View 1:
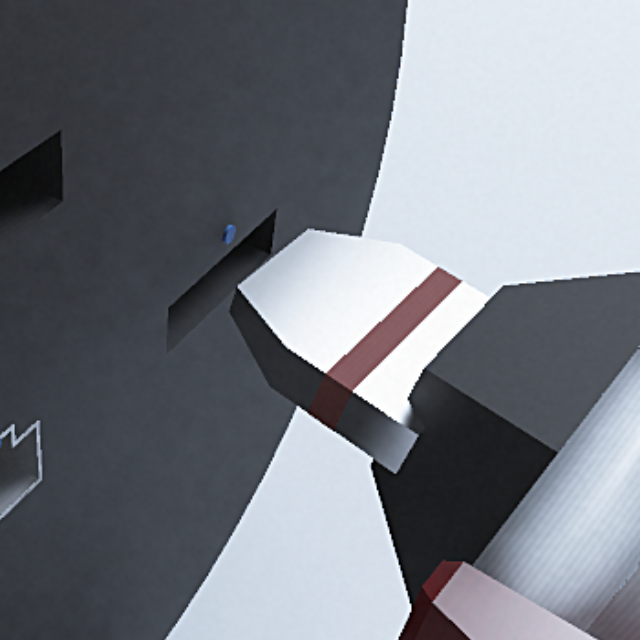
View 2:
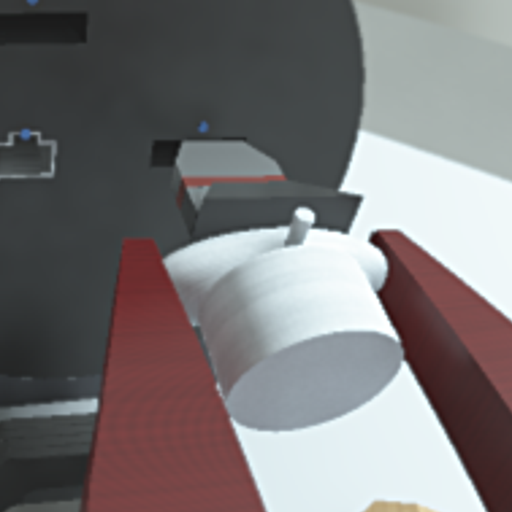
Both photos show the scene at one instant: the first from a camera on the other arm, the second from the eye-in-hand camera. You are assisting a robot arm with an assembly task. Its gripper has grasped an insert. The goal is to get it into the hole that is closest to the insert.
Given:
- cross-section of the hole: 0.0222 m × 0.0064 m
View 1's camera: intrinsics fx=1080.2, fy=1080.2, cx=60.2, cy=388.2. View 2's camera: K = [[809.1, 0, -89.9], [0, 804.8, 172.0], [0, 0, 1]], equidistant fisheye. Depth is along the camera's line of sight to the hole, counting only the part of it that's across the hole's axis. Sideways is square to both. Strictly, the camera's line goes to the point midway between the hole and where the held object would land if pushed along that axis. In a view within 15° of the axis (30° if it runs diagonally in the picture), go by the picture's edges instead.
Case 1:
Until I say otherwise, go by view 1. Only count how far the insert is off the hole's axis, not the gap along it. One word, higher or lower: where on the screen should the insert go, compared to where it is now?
lower
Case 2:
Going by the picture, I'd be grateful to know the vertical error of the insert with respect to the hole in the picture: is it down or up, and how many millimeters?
Up, 2.8 mm
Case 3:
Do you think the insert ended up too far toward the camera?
Yes
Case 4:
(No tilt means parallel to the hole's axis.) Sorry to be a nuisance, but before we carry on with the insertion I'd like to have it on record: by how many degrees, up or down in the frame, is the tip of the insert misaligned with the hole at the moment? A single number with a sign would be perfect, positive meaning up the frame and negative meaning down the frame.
+11°
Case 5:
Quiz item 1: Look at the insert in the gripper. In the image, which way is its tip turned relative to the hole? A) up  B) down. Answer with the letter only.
A
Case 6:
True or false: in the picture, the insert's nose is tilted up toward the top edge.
True
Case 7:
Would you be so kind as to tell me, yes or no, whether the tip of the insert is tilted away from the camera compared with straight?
No
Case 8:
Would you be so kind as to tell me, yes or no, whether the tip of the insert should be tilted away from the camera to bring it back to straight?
Yes
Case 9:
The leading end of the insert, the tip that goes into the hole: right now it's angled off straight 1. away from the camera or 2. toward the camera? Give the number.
2
